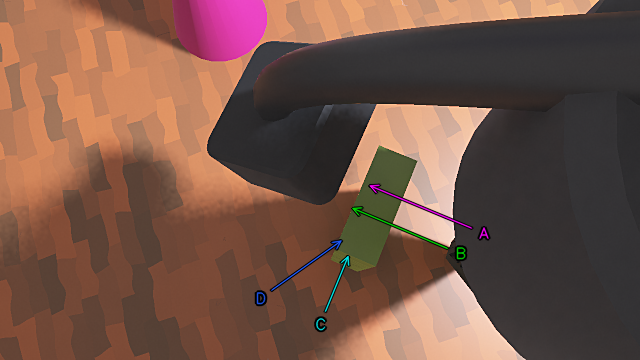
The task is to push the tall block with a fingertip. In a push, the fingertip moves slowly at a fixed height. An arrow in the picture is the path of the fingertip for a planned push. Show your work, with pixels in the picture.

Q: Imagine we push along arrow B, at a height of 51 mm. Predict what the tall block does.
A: Center of mass: (366, 219)
Path: (447, 248) to (353, 208)
The push is 51 mm up, and the edge of the base is 8 mm past the center of mass.
Tipping takes table friction over about 0.2, and most tables have more.
Answer: It starts to tip over.
